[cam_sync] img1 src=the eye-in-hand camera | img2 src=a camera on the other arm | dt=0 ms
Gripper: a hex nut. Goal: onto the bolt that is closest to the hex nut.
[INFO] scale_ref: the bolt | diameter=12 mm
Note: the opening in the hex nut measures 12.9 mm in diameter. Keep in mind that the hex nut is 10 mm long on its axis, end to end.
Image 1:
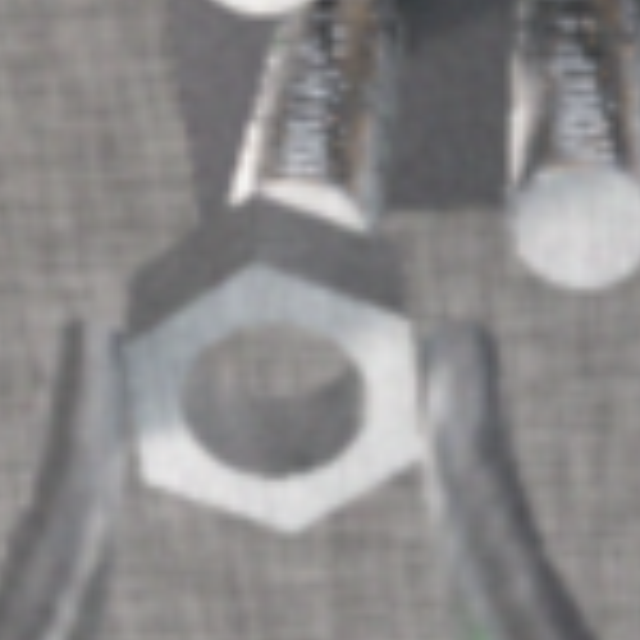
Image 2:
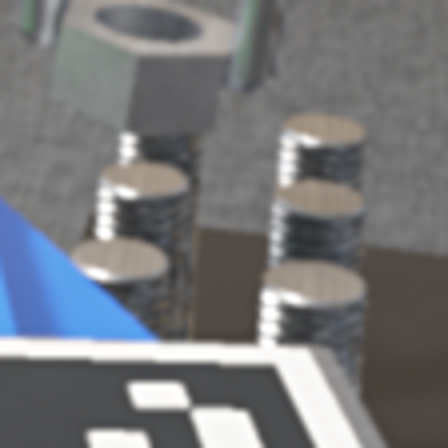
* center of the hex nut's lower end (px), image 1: (274, 323)
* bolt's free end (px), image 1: (299, 242)
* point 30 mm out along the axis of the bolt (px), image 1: (255, 463)
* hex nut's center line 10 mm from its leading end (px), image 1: (274, 401)
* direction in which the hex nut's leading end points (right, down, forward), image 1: [0.00, -0.43, 0.90]
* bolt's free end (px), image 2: (120, 257)
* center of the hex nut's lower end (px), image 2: (135, 102)
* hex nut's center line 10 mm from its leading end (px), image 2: (148, 24)
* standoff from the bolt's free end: 1.86 cm
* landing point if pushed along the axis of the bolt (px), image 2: (128, 243)
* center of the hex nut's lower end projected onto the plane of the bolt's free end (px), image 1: (300, 196)

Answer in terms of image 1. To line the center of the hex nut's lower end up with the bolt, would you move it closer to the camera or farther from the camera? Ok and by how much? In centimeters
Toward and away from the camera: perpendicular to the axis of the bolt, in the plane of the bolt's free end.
0.42 cm farther

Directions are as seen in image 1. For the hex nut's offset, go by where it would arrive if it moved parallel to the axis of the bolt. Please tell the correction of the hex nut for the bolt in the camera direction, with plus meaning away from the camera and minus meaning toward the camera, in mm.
+4.2 mm

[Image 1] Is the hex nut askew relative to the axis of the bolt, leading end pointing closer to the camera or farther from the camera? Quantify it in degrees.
1° farther

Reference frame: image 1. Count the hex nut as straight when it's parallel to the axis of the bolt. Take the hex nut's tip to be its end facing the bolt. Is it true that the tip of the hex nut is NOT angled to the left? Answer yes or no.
no

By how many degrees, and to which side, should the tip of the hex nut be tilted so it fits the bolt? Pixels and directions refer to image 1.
6° to the right
